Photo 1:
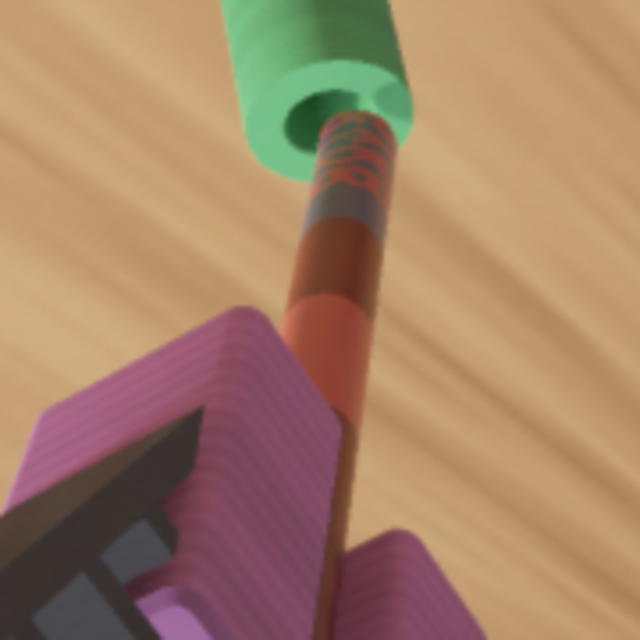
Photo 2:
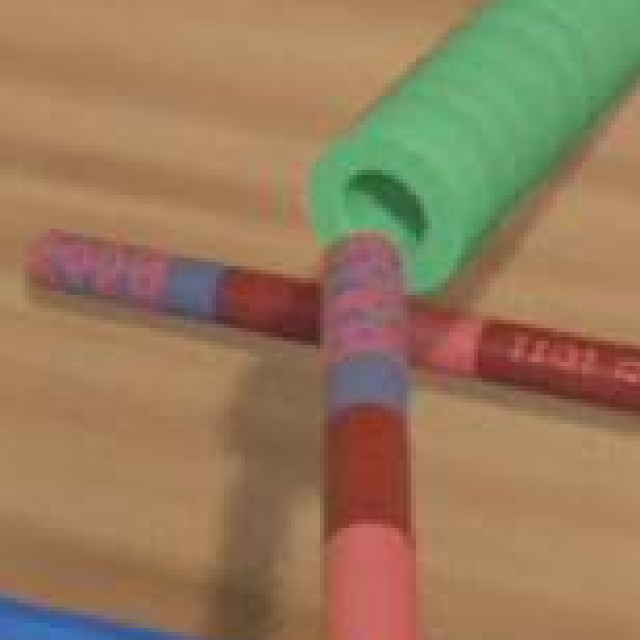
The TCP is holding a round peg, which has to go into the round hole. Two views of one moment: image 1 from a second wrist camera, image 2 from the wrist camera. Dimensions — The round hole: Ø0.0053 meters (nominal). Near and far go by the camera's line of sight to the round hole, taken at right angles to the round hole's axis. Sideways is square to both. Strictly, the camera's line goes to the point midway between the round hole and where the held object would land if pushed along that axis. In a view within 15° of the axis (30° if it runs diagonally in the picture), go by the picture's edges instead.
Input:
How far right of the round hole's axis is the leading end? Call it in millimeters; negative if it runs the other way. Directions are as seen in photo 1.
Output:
1.4

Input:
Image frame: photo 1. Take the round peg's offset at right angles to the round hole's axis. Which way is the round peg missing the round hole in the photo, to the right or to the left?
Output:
It's missing it to the right.

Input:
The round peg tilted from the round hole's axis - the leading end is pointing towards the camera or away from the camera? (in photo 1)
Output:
Away

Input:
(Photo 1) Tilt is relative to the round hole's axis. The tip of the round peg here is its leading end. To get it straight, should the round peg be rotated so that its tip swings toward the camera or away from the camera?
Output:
Toward the camera

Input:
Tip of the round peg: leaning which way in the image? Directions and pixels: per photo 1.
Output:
Right

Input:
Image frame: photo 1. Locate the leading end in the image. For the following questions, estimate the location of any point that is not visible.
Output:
[359, 143]

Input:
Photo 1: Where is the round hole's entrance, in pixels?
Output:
[330, 123]

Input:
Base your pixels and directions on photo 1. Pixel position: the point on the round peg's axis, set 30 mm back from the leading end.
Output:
[321, 368]

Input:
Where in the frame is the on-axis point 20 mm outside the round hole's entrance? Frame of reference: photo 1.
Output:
[386, 389]

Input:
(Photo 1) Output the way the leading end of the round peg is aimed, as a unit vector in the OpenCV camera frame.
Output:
[0.00, -0.50, 0.87]

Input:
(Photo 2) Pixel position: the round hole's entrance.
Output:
[382, 214]

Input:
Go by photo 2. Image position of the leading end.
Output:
[362, 258]

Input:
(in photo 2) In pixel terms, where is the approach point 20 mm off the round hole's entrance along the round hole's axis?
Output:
[203, 392]

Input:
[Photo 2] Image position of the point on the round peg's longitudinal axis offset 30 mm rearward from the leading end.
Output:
[369, 607]

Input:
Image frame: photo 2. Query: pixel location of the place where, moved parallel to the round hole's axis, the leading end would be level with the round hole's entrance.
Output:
[382, 237]

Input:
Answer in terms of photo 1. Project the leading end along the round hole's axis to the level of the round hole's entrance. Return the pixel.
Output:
[352, 112]
